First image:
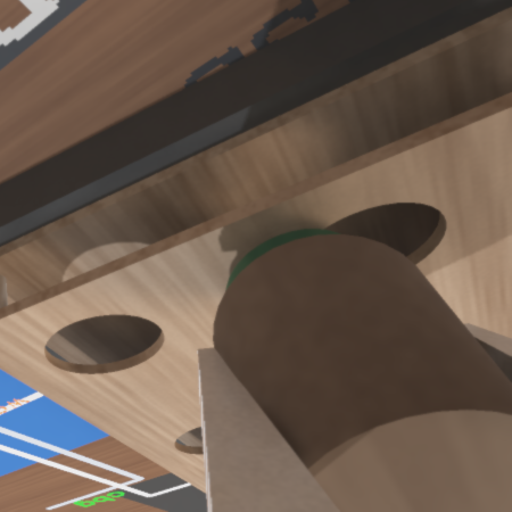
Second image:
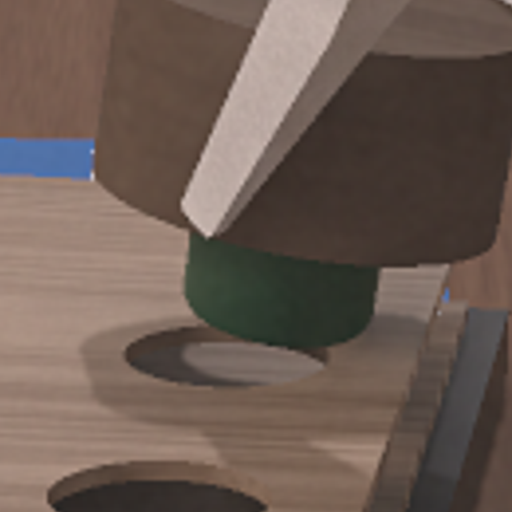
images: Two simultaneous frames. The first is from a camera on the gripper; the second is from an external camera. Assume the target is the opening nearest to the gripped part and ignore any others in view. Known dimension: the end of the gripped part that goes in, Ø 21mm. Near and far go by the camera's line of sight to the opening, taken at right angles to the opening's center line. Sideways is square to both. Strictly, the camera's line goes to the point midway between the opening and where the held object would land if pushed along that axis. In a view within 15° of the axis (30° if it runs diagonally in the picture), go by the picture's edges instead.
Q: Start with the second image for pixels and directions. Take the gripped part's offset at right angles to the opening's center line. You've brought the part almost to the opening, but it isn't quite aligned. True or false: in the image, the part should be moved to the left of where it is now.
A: True

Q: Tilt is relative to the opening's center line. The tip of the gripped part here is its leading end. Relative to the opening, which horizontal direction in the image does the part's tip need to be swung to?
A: Right

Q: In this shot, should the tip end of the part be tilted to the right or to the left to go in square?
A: It should be tilted to the right.

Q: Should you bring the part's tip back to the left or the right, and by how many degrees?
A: The right, 8°

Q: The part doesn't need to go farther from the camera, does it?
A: No, it doesn't.

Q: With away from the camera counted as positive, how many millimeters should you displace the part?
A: -11.2 mm

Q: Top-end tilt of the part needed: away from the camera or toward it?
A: The top end needs tilting 8° away from the camera.
